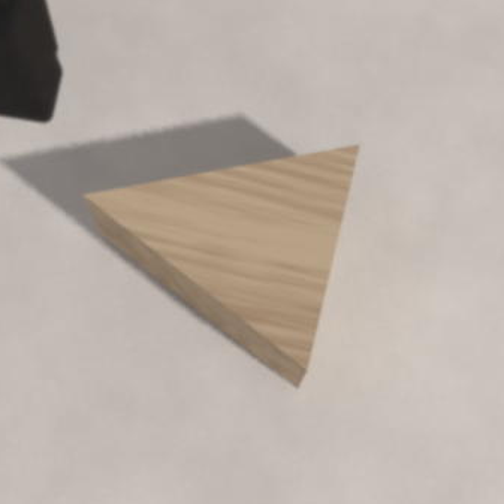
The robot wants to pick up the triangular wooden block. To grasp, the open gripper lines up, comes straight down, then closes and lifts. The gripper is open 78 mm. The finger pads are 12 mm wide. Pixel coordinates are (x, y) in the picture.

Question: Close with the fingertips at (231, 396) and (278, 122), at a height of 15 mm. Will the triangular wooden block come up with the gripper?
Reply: Yes
